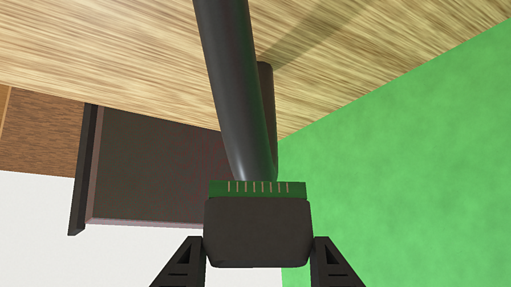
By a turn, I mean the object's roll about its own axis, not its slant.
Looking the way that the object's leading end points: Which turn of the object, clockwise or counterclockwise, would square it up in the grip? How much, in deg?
Counterclockwise, 6°
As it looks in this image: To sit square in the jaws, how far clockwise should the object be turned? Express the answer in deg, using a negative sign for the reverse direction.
-6
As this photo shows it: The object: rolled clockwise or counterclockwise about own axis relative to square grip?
Clockwise
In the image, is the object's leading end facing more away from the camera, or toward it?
Away
